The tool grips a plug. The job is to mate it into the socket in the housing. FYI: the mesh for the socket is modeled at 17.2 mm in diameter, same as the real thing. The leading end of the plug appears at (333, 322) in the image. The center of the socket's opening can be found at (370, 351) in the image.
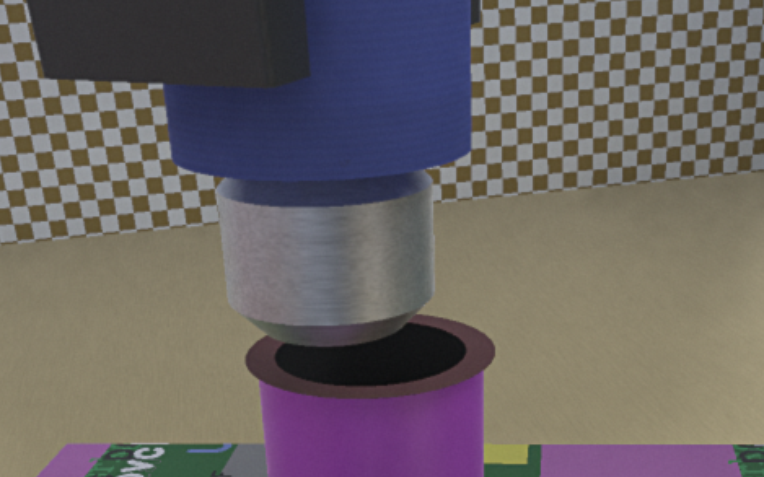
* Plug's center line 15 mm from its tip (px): (322, 136)
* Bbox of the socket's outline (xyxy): [274, 321, 466, 387]
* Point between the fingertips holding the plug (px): (286, 46)
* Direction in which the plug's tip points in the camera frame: [0.02, 0.89, 0.45]
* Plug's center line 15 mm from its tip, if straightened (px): (322, 136)
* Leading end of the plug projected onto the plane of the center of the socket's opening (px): (337, 376)
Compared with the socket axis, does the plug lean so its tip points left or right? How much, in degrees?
0.0 deg
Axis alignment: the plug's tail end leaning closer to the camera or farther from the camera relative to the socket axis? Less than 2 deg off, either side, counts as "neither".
neither
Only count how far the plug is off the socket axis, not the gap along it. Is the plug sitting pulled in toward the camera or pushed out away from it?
Pulled in toward the camera, 6 mm.
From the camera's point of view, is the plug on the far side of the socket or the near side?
The near side
